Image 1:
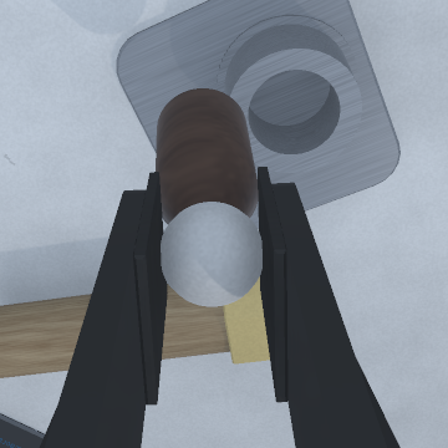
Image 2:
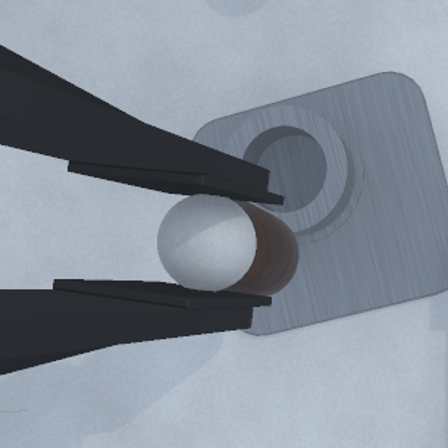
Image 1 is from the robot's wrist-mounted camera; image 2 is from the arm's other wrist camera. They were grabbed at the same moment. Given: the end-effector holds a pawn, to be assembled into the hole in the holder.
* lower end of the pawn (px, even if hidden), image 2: (256, 254)
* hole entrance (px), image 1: (293, 113)
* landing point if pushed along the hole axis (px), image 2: (265, 255)
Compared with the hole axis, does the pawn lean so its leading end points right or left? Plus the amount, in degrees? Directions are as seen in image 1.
left, 2 deg
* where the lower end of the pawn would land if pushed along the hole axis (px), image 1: (201, 111)
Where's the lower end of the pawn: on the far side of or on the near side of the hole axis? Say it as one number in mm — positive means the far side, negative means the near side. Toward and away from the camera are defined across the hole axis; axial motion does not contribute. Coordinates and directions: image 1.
-4.0
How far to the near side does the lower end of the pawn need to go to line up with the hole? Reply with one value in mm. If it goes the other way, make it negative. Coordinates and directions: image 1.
-4.0
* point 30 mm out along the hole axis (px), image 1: (308, 172)
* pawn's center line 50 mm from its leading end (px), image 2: (206, 242)
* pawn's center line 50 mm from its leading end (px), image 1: (211, 255)
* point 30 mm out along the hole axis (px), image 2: (258, 154)
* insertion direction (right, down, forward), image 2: [0.18, 0.04, 0.98]
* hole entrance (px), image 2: (283, 169)
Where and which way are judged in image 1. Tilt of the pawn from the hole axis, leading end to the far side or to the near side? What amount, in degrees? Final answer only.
near side, 1 deg
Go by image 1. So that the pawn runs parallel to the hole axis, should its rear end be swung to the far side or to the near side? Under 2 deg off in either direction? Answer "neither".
neither
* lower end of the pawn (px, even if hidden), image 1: (201, 129)
